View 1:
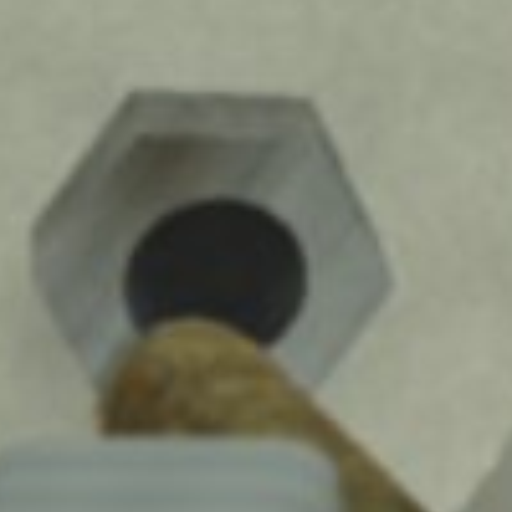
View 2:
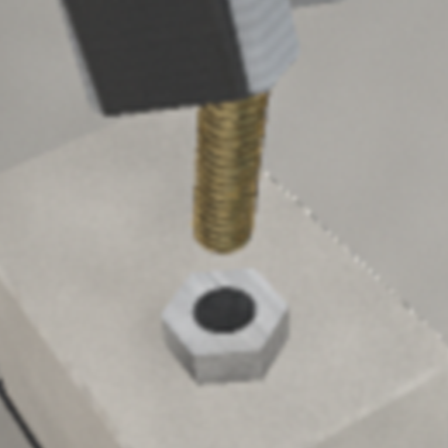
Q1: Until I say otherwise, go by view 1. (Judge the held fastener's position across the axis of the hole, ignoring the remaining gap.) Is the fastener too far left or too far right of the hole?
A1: left
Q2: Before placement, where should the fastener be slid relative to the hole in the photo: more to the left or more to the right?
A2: It should be slid more to the right.
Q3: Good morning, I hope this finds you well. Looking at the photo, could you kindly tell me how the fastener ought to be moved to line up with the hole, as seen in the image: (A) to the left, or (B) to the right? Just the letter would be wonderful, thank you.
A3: B
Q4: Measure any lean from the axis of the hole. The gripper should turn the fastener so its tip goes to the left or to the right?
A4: So the tip goes to the right.
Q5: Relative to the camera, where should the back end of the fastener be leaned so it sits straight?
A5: Away from the camera
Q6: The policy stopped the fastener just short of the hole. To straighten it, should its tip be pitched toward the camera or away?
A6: Its tip should be pitched toward the camera.
